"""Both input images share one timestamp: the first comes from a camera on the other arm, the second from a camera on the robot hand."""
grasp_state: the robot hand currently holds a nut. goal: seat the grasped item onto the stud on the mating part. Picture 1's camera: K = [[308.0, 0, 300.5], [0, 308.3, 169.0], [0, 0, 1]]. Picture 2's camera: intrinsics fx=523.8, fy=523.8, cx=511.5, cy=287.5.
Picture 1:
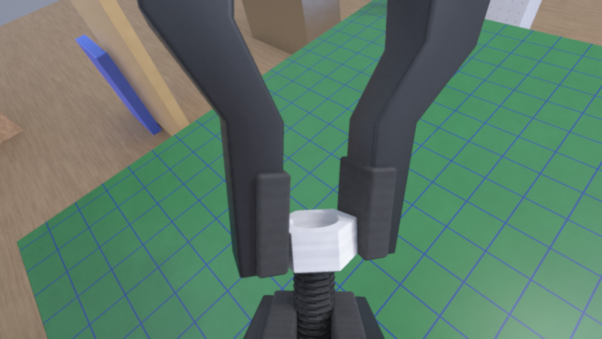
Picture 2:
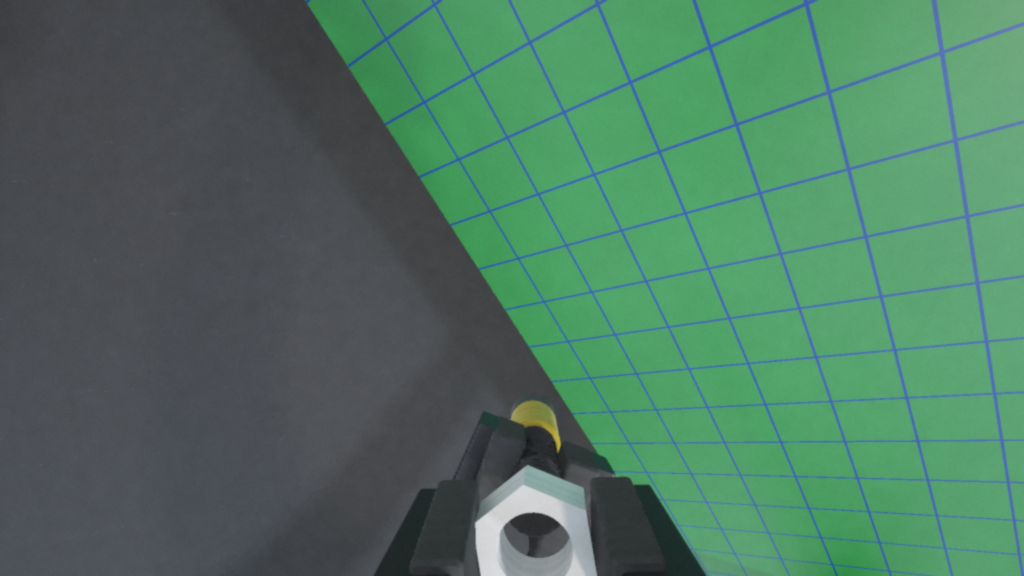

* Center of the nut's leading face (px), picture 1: (316, 255)
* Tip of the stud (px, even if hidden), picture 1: (313, 262)
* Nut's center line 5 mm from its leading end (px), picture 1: (315, 234)
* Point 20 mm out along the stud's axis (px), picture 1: (313, 177)
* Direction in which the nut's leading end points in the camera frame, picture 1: [0.07, 0.99, 0.15]
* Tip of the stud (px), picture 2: (536, 507)
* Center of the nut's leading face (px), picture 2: (537, 523)
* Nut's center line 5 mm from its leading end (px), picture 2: (535, 538)
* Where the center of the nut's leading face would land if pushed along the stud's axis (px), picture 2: (537, 517)
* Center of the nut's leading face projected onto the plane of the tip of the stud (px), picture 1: (316, 265)
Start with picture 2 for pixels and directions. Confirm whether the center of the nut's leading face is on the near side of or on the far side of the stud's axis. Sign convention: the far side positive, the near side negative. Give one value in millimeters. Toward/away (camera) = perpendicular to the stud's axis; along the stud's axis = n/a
1.5
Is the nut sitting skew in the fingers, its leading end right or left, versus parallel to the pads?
Right
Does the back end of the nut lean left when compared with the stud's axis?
Yes
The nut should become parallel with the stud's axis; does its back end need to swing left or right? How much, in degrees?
Right, 4 degrees
